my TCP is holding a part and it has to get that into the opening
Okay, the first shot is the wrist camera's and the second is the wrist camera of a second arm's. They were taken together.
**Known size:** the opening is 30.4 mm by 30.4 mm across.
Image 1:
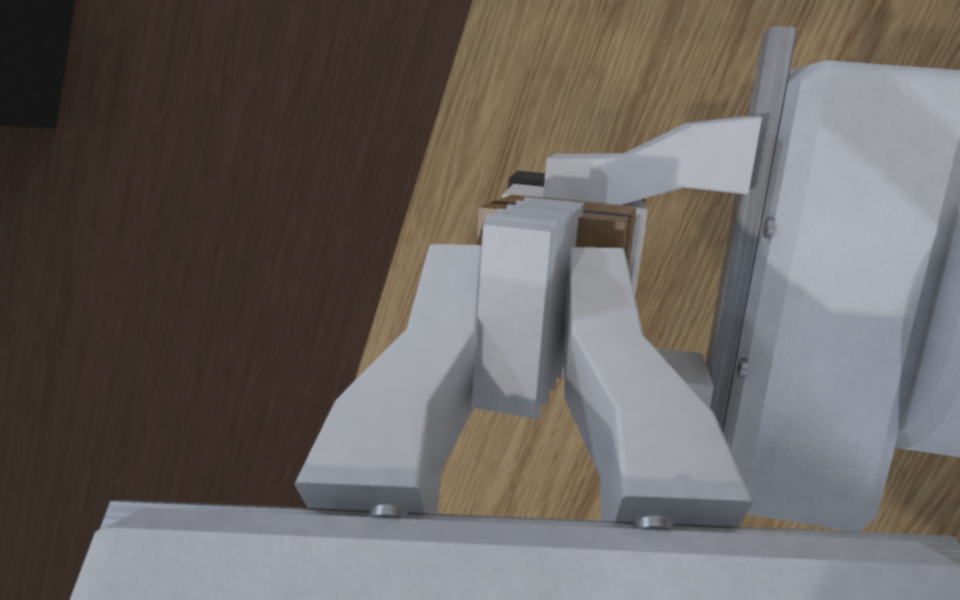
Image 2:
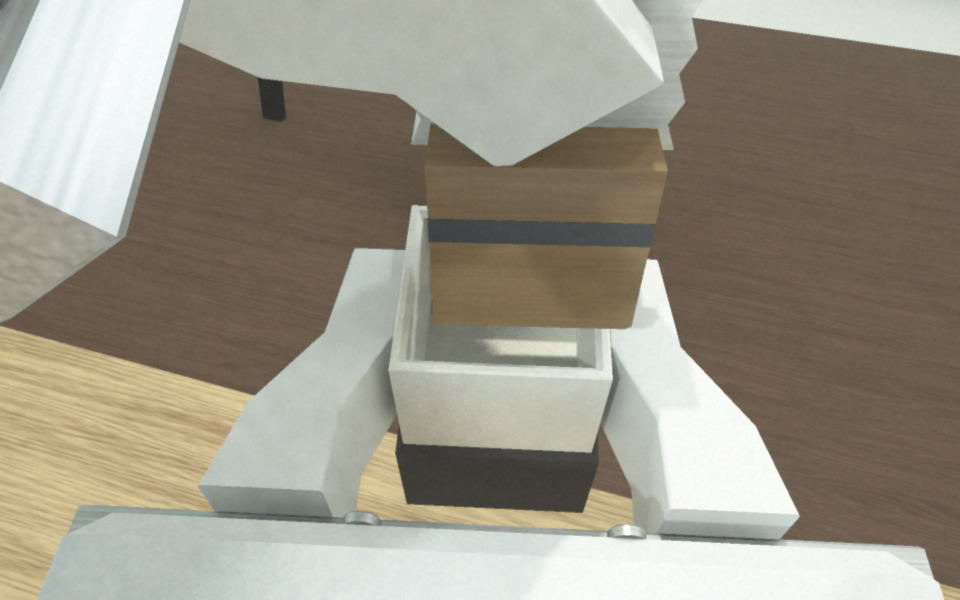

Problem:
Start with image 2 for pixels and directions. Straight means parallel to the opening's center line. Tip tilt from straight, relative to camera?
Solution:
8° toward the camera.
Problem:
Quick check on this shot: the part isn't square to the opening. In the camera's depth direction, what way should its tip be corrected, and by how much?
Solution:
Away from the camera, 8°
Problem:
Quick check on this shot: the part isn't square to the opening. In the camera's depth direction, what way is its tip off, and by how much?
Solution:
Toward the camera, 8°
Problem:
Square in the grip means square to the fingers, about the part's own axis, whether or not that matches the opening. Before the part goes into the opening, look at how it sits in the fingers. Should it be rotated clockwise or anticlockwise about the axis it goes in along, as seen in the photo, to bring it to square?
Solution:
It should be rotated anticlockwise.
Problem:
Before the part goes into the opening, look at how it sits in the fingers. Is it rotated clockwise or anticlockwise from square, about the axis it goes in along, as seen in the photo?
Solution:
It's rotated clockwise from square.
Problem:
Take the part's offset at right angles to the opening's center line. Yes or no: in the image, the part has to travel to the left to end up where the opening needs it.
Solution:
Yes
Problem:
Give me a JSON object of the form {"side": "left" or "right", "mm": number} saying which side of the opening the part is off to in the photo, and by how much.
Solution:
{"side": "right", "mm": 4}
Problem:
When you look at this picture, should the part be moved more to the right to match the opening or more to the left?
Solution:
left
